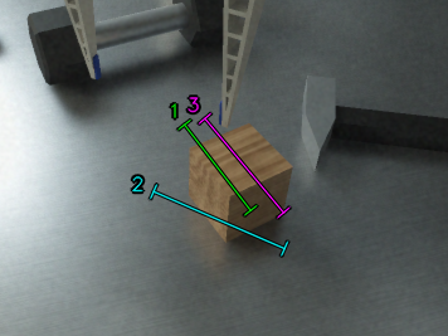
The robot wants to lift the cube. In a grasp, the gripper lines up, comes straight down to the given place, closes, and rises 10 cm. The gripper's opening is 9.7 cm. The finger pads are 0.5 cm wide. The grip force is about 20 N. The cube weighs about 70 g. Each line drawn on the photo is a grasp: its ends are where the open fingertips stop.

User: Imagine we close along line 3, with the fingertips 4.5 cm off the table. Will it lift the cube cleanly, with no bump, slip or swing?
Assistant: Yes
